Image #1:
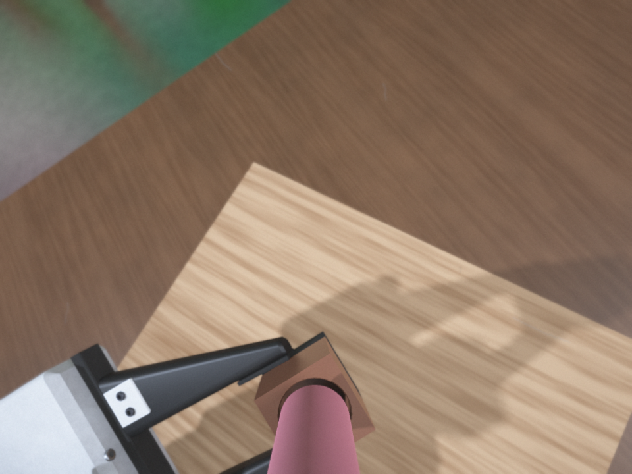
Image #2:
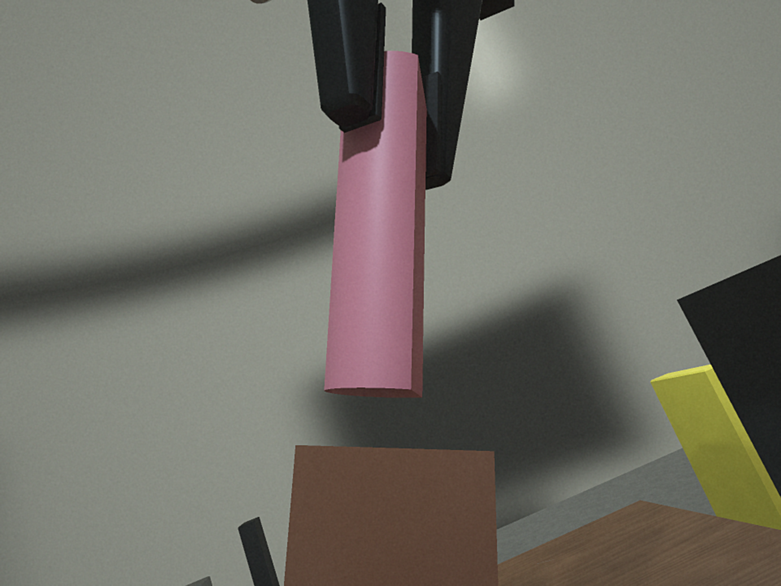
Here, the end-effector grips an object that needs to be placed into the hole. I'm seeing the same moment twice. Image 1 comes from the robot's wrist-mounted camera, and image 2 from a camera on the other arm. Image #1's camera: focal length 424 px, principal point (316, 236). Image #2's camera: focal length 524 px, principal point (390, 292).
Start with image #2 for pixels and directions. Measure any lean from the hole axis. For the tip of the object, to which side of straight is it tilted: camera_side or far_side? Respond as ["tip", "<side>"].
["tip", "far_side"]
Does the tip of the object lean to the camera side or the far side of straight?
It leans to the far side, by 3°.
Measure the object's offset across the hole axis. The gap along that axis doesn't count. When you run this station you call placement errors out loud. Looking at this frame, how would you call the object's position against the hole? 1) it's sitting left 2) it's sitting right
1
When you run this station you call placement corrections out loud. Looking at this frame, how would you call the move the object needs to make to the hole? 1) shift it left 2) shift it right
2
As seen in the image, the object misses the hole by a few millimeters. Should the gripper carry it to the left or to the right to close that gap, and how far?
To the right, 2 mm
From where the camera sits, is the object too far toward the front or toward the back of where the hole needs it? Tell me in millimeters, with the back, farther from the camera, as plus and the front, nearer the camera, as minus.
+1 mm
